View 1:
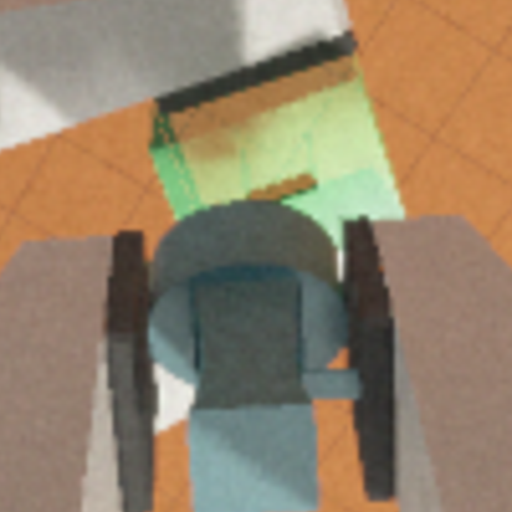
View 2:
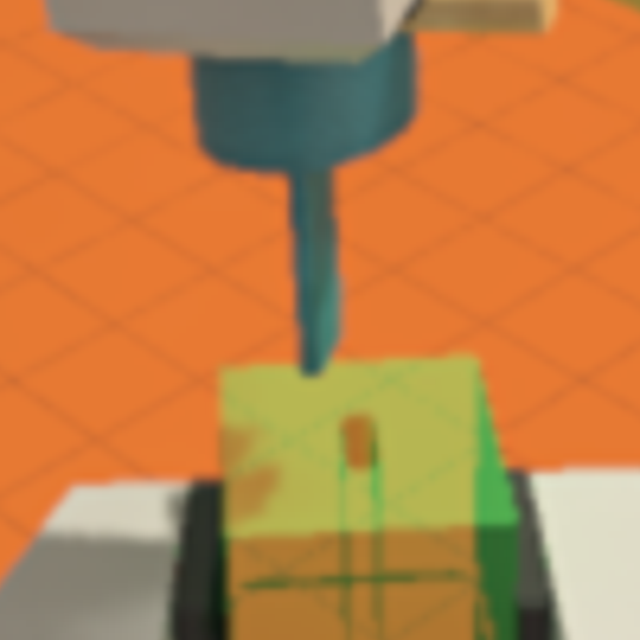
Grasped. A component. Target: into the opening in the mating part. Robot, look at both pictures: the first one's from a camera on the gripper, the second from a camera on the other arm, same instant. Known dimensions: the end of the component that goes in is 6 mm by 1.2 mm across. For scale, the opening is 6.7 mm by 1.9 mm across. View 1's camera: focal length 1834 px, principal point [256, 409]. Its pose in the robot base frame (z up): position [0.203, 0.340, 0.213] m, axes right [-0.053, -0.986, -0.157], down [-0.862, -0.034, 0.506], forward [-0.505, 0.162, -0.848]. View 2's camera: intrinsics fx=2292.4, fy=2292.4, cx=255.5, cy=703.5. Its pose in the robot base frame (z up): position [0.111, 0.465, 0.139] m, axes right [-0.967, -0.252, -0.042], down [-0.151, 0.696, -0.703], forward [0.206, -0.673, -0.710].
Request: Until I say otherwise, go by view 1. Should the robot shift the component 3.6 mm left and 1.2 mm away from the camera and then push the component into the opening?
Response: No. That move goes the wrong way. Roll the component 16° counterclockwise, as seen from its tail end. Shift the component 3.6 mm right and 1.2 mm away from the camera. Then guide it straight in.
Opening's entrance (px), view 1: [280, 191]
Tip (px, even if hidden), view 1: [242, 209]
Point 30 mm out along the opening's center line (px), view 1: [296, 327]
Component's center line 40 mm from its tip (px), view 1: [251, 402]
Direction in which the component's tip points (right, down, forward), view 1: [-0.02, -0.43, 0.90]
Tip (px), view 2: [322, 355]
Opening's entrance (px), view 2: [359, 440]
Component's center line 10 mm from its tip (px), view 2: [311, 175]
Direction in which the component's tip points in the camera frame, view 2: [0.07, 0.83, 0.56]
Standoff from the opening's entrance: 6.9 mm
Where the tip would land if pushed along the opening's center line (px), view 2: [325, 469]
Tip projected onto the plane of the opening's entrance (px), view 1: [240, 182]
